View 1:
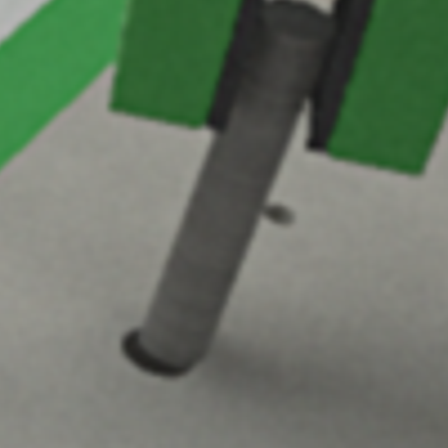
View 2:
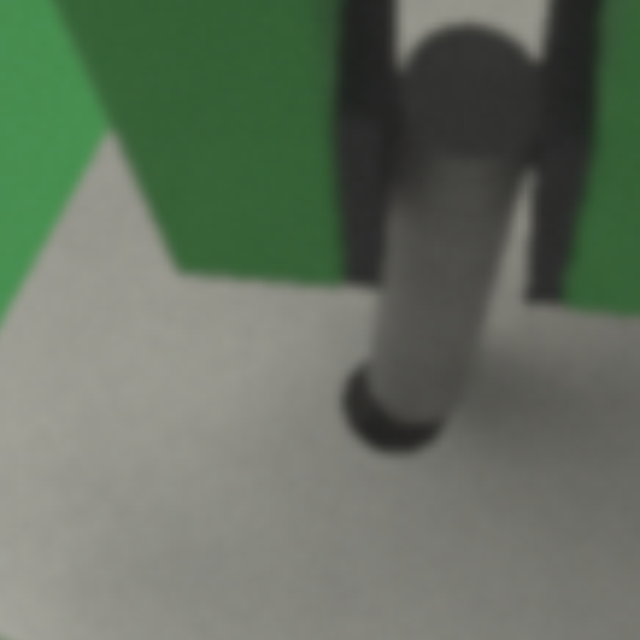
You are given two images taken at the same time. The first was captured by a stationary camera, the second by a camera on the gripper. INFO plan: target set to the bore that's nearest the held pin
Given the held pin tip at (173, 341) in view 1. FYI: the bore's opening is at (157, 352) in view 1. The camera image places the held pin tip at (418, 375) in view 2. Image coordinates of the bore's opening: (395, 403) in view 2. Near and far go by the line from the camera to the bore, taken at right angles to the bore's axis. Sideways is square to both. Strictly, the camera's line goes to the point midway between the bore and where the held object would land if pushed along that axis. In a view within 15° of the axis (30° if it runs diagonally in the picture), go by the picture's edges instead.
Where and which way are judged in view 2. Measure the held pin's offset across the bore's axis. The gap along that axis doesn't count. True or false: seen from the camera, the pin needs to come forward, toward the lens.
True
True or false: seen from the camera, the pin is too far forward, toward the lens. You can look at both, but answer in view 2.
False
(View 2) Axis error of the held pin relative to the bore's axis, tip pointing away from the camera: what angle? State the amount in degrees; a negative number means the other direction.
0
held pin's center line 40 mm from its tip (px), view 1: (292, 33)
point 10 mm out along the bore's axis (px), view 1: (185, 279)
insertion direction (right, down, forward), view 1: [-0.16, 0.76, 0.63]
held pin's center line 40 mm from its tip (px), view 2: (470, 109)
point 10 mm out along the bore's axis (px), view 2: (403, 356)
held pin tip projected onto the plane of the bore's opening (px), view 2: (418, 375)
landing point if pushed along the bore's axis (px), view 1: (173, 342)
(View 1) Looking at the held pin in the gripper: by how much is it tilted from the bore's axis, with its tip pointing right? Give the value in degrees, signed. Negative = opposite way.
0
